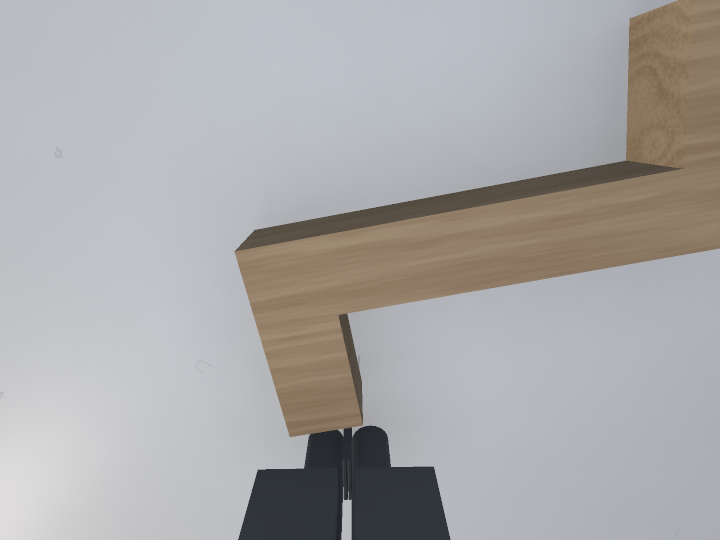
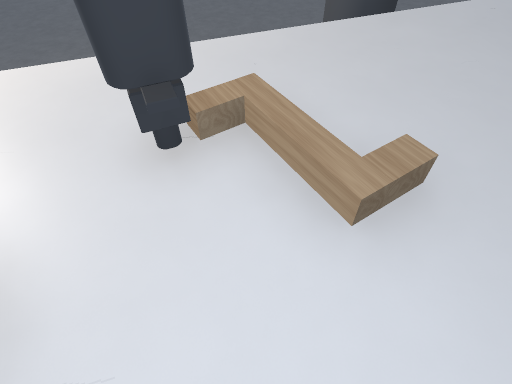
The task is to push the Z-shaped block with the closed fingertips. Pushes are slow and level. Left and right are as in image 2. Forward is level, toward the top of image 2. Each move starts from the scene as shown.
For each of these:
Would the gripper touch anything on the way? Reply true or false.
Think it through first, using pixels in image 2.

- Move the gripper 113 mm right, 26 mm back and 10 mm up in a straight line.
Path of the gripper's tip: (167, 137) to (341, 148)
Height above the table: 6 mm to 16 mm
After 15 mm, a finger hits the Z-shaped block at (191, 108).
Answer: true

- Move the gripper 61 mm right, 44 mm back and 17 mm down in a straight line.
Path of the gripper's tip: (167, 137) to (257, 201)
Height above the table: 6 mm to -11 mm
After 19 mm, a finger hits the Z-shaped block at (192, 109).
Answer: true

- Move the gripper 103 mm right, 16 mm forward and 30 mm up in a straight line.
Path of the gripper's tip: (167, 137) to (321, 83)
Height above the table: 6 mm to 36 mm
After 12 mm, a finger hits the Z-shaped block at (187, 104).
Answer: true
